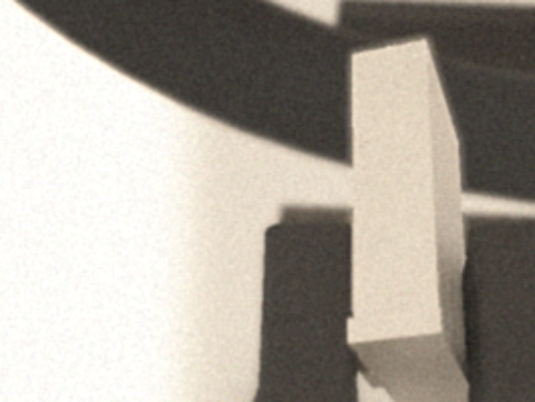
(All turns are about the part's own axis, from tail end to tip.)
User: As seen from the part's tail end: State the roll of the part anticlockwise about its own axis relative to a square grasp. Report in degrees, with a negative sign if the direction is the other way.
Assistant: 16.9
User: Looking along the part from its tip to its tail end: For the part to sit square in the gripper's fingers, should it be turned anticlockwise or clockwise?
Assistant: Anticlockwise
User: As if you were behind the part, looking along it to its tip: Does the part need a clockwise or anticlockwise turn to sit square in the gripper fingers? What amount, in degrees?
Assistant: 16.9° clockwise
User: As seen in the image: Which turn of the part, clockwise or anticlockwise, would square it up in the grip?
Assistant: Clockwise
